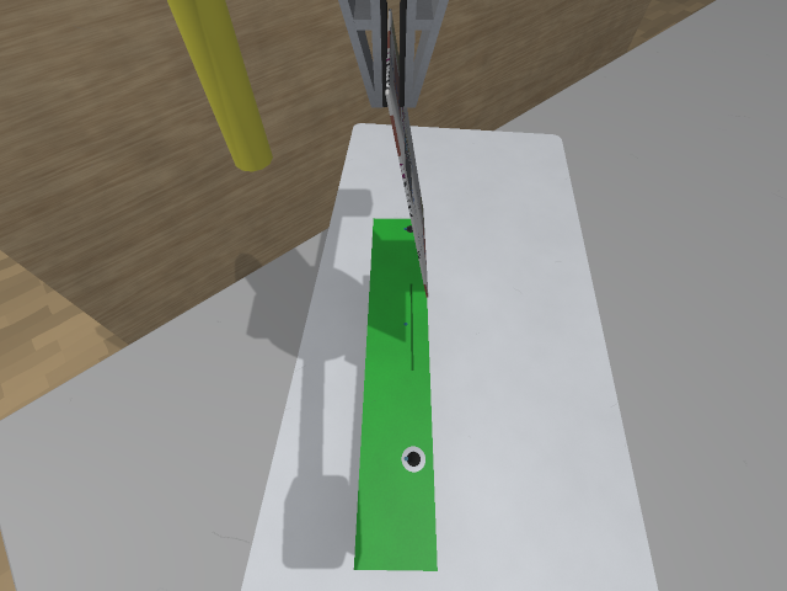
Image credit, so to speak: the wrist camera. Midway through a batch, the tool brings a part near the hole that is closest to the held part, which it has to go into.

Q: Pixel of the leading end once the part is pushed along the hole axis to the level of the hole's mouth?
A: (418, 308)

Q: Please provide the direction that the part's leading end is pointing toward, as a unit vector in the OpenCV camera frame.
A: [0.18, 0.58, 0.80]

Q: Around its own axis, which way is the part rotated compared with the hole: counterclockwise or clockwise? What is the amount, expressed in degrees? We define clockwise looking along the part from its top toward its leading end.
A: Counterclockwise, 1°

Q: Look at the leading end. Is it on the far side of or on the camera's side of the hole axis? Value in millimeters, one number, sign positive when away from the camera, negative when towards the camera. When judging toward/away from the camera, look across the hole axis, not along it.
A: +11

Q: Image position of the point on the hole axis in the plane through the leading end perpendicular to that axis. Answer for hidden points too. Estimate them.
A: (416, 268)

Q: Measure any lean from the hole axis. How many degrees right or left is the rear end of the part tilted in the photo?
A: 11° left.

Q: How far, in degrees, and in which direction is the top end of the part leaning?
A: 11° to the left

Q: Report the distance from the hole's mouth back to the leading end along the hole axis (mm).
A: 53 mm

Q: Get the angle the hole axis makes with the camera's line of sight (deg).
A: 28°

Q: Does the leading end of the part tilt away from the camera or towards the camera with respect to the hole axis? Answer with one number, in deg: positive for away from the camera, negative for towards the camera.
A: -3

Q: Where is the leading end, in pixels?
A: (424, 249)

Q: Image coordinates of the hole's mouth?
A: (411, 324)

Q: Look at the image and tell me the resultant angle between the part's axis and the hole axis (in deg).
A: 11°
